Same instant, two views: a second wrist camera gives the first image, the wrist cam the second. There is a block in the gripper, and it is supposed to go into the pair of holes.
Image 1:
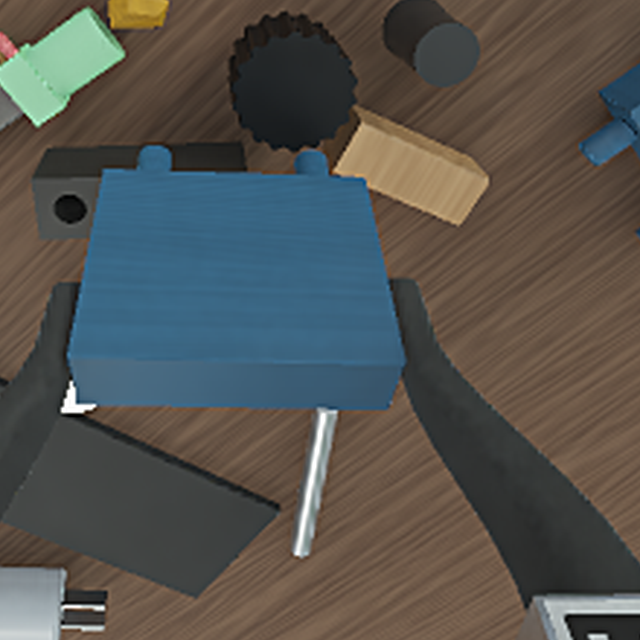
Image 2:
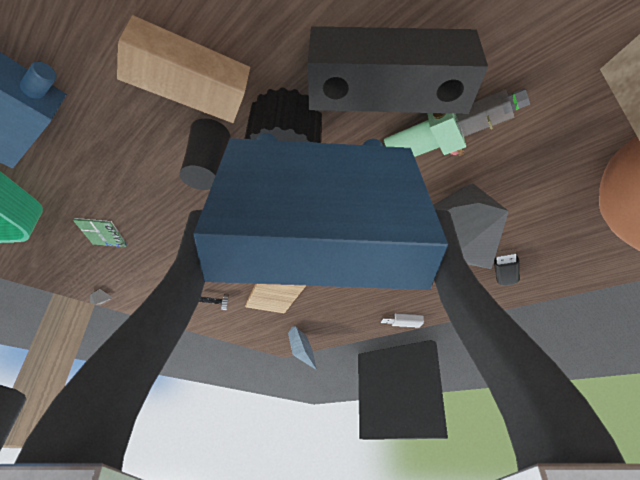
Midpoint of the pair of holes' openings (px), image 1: (142, 206)
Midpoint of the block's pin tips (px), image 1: (233, 158)
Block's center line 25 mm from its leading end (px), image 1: (234, 230)
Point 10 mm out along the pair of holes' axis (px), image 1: (139, 224)
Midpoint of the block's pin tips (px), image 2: (319, 145)
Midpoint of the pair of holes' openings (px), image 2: (392, 89)
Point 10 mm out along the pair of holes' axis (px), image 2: (394, 109)
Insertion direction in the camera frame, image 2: [0.04, -0.85, 0.52]
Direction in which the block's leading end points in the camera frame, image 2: [0.00, -0.66, 0.75]
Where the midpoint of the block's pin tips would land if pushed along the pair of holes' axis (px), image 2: (320, 128)
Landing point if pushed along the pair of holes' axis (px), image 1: (231, 143)
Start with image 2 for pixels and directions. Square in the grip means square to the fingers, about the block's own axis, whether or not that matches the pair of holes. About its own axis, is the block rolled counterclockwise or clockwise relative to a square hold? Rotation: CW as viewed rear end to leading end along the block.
Clockwise
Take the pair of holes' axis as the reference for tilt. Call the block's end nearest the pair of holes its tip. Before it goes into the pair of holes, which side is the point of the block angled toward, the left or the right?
It's angled toward the left.
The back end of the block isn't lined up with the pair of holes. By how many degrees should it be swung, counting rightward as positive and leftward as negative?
-3.9°
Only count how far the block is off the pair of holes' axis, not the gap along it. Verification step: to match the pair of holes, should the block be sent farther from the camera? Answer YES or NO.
NO
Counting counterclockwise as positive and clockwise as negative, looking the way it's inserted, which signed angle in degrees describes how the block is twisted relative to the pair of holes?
-3.2°
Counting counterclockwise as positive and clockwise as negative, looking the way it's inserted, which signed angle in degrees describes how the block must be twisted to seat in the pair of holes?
3.2°
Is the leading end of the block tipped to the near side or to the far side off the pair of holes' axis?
Far side
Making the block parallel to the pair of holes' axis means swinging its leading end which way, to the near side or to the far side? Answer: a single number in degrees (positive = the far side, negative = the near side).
-17.0
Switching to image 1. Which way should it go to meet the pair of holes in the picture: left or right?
Left
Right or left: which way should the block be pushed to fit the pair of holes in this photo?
It should be pushed to the left.
